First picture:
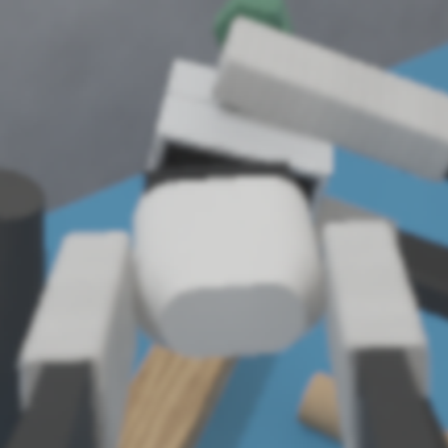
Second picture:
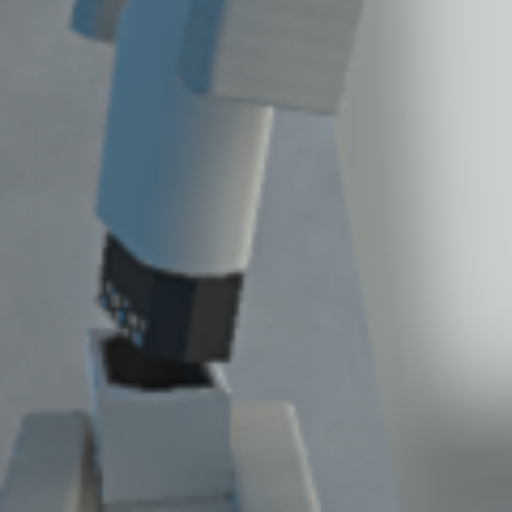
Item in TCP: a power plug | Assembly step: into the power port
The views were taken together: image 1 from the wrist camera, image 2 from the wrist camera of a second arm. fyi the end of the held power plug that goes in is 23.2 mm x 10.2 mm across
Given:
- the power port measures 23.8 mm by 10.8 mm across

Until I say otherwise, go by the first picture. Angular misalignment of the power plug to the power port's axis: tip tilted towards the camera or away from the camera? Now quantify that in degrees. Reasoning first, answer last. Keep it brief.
Tip at (218, 193)
30 mm back along its center line: (227, 275)
If it were straight, that would be at (201, 302)
The difference has a component of 28.5 px towards the camera
At about 5.97 px/mm, that's 28.5 / 5.97 = 4.8 mm
Its tail end leans asin(4.8 / 30) = 9° that way, so its tip points away from the camera
So: 9 degrees away
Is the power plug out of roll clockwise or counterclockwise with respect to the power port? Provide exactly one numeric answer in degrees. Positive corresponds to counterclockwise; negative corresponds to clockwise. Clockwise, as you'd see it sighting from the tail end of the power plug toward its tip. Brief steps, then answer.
Across its tip, its midline runs from (145, 199) to (290, 188)
Matched to the power port, that would run from (146, 178) to (288, 208)
So it's rolled about 17° counterclockwise
So: +17
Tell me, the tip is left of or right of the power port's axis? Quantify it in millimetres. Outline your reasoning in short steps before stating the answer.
Tip at (218, 193), power port at (233, 191)
Gap along the axis ≈ 3.1 mm
Pushed straight in, it lands at (219, 183)
Its miss has a component of 14.8 px left
Scale that way ≈ 6.2 px/mm
Offset = 14.8 / 6.2 = 2.4 mm
So: 2.4 mm left
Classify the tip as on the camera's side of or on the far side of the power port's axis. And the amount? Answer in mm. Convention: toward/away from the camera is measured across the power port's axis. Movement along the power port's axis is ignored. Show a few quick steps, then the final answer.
The first picture: tip at (218, 193), power port at (233, 191)
The second picture: tip at (155, 327), power port at (152, 357)
Let g be the gap along the axis, d the offset away from the first picture's camera, and s the offset to the right in the first picture
s ≈ -2.4 mm
In the first picture it looks 0.7 mm out along the axis: 0.51 g + 0.86 d + 0.01 s = 0.7
In the second picture it looks 3.8 mm out along the axis: 0.95 g - 0.06 d - 0.31 s = 3.8
Solving: g = 3.2 mm, d = -1.0 mm
So: 1.0 mm to the camera's side
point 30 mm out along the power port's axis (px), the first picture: (219, 298)
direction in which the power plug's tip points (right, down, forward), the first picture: [-0.07, -0.29, 0.95]
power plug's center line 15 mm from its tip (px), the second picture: (172, 215)
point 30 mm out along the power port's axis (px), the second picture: (141, 120)
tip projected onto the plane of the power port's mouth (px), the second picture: (156, 351)
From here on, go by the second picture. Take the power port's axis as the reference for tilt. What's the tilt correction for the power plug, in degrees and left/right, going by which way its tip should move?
10° right
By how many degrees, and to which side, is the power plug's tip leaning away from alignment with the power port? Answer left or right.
10 degrees, left
